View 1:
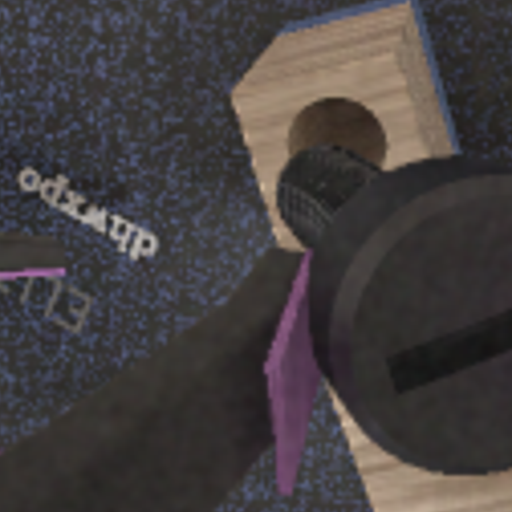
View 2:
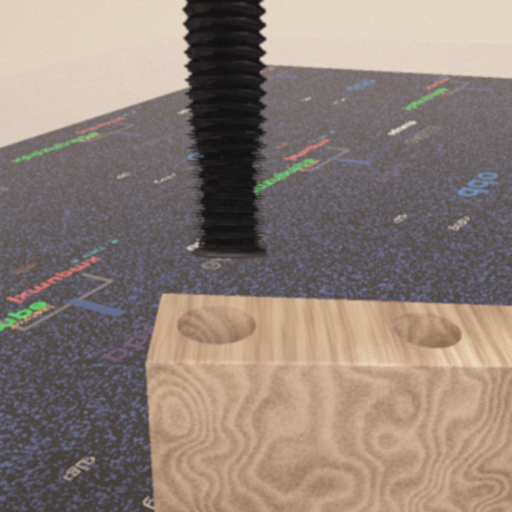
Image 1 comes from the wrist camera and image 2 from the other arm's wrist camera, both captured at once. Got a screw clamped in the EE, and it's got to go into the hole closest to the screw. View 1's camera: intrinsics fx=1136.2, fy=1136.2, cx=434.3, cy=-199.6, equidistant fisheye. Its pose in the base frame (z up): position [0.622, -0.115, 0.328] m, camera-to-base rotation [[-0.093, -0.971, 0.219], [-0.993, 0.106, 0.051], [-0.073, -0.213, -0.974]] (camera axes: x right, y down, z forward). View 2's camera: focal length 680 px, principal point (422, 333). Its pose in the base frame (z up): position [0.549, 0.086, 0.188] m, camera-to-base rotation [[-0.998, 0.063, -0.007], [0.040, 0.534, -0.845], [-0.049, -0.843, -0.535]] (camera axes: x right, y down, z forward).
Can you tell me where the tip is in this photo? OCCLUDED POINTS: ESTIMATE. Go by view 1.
(324, 192)
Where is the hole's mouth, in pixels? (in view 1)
(336, 145)
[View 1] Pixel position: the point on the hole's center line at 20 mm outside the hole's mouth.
(326, 174)
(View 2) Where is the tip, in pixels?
(230, 255)
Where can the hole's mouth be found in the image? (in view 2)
(217, 324)
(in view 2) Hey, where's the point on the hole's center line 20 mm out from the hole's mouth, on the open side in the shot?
(217, 258)
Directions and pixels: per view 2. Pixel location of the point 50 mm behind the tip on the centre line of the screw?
(225, 51)
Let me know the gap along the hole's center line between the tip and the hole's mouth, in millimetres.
21 mm
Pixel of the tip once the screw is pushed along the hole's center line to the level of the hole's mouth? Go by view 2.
(229, 326)
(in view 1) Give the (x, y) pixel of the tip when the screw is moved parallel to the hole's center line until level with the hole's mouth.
(336, 160)
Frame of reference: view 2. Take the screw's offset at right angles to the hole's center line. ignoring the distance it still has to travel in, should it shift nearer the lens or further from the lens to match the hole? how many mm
further from the lens, 1 mm
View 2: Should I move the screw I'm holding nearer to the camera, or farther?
I should move it farther.
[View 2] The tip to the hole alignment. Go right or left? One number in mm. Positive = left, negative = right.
3
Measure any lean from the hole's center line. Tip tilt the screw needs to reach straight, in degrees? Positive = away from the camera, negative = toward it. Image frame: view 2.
+20°
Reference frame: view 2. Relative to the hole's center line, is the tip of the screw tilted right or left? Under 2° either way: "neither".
neither
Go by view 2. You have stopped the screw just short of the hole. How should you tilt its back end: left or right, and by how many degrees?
Right, 2°
